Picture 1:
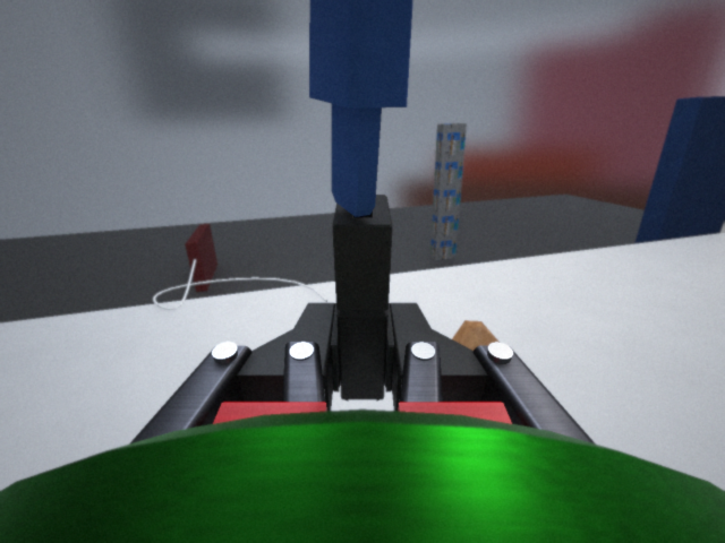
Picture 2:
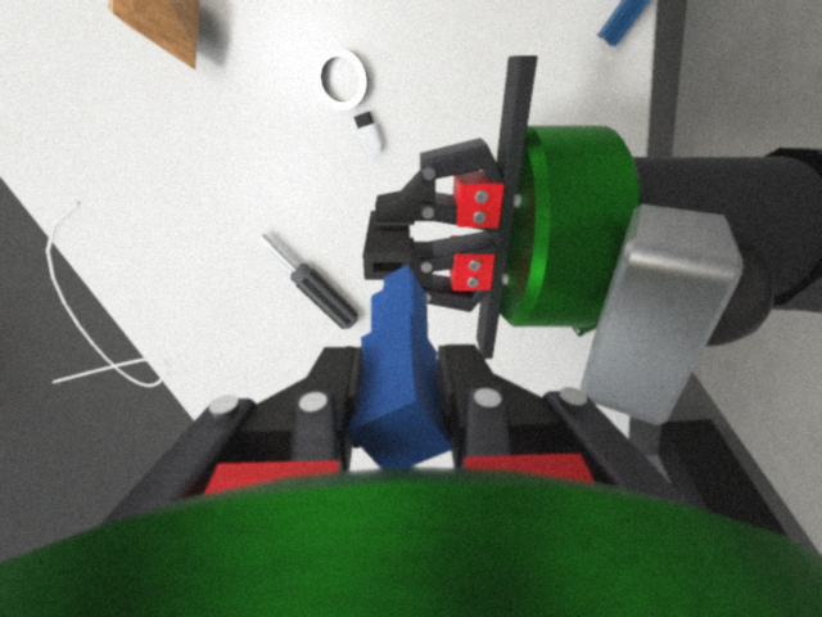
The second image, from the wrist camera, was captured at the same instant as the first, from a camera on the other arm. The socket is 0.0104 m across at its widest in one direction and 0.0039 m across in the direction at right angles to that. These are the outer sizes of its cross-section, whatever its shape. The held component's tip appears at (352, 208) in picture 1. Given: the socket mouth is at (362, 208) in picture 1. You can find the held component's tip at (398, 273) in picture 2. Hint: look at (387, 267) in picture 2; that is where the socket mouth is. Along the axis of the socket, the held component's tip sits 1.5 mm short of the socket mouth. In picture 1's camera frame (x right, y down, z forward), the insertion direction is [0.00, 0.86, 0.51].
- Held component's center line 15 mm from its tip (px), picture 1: (354, 121)
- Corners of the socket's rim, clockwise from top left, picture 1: (353, 199), (371, 199), (372, 217), (352, 217)
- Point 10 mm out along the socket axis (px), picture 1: (362, 156)
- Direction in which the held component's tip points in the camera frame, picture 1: [-0.04, 0.85, 0.52]
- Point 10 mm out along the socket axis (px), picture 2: (386, 280)
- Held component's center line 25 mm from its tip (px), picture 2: (399, 308)
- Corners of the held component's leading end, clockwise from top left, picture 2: (386, 275), (406, 265), (410, 271), (390, 282)
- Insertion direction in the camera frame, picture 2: [-0.03, -0.53, 0.84]
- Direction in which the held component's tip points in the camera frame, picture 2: [-0.03, -0.50, 0.87]
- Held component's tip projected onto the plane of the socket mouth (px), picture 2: (398, 271)
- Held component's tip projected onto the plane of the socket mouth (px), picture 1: (352, 215)

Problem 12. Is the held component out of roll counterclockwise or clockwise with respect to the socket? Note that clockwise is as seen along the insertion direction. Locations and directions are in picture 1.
Counterclockwise

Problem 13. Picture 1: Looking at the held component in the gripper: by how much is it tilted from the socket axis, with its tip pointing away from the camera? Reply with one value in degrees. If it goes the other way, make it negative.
0

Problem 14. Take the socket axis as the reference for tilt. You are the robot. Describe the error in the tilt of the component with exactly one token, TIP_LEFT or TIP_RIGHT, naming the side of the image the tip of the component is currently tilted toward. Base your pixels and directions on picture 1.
TIP_LEFT

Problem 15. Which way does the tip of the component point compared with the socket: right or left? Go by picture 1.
Left

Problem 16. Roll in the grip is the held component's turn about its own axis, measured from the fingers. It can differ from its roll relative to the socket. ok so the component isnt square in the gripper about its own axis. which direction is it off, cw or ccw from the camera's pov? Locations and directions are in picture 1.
ccw

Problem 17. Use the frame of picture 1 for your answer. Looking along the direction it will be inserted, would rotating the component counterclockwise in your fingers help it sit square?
No

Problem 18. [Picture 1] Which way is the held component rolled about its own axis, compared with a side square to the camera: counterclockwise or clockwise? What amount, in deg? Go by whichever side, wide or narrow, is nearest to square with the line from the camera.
29° counterclockwise

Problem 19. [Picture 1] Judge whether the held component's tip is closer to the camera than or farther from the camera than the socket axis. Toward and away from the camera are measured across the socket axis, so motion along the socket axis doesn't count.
Closer

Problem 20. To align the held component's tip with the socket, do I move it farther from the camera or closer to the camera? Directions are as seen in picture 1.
Farther

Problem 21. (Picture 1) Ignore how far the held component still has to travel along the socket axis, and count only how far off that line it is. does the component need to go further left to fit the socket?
no

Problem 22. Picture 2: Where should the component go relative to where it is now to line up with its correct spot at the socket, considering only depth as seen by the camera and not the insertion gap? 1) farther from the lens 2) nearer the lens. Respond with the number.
2

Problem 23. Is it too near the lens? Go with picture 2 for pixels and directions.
No
